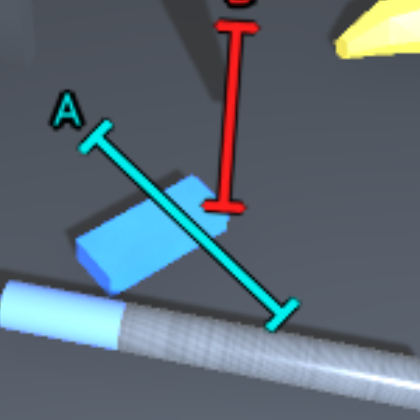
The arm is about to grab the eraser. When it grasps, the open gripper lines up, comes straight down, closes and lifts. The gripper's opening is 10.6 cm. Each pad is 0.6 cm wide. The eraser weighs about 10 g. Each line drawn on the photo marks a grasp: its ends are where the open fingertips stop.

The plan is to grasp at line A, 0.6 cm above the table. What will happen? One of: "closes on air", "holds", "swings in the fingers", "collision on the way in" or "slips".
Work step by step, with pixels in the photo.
Open fingertips: (95, 136) and (282, 314)
Way in: clear.
The fingers overlap it by 0.6 cm from their tips.
Width at the pads: 2.0 cm
Once gripped, the pads press on it head-on.
Weight: about 10 g
Center of mass: (153, 234), 1.3 cm horizontally from the middle of where it's gripped
The pads can hold that.
Answer: holds
